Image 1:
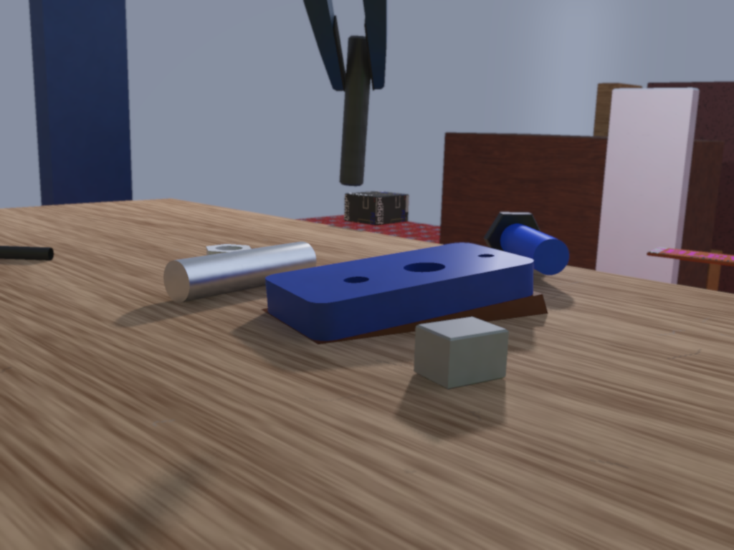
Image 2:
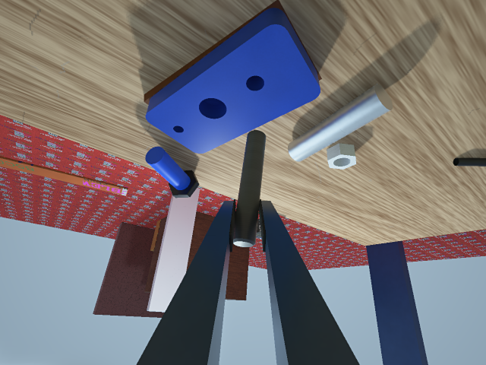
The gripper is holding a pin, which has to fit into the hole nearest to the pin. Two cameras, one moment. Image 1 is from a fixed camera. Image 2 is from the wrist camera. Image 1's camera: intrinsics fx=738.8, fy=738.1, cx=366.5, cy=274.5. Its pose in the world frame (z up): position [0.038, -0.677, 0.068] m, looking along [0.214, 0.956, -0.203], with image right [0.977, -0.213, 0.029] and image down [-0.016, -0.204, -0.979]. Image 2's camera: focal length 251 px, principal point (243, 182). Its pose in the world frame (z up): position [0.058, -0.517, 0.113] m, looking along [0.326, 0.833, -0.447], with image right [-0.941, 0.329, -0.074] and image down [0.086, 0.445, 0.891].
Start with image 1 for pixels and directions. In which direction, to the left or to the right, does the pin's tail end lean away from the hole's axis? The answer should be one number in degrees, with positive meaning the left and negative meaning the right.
-6.6
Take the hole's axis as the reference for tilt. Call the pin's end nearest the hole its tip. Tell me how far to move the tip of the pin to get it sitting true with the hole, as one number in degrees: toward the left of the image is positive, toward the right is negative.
-6.6°
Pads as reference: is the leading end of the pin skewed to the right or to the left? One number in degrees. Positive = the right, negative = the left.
-6.7
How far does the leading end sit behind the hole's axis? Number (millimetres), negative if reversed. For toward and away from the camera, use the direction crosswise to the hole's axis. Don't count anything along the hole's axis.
-0.1
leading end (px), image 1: (351, 184)
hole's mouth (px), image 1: (356, 279)
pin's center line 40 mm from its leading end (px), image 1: (359, 60)
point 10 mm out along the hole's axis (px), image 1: (354, 251)
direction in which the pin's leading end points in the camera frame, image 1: [-0.07, 0.96, 0.25]
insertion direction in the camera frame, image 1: [0.05, 0.97, 0.24]
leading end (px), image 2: (256, 135)
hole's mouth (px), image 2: (255, 83)
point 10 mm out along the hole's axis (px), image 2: (255, 97)
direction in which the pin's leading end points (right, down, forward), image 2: [0.12, -0.86, 0.49]
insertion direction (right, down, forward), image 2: [0.01, -0.87, 0.49]
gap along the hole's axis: 32.7 mm
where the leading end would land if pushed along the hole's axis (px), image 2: (255, 83)
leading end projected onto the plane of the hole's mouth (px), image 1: (356, 279)
